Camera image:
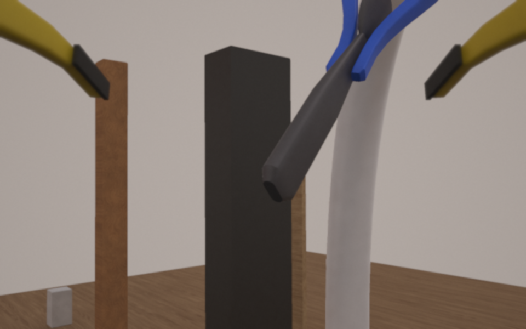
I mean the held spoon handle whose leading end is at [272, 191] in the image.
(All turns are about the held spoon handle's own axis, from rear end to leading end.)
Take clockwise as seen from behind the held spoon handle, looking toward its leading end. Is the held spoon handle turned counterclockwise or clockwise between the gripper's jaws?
clockwise
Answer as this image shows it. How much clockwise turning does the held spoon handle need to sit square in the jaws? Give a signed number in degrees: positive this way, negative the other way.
15
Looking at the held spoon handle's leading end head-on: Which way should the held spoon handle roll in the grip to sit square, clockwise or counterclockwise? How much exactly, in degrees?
clockwise, 15°
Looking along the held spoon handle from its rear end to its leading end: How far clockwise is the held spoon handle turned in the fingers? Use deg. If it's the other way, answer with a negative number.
15
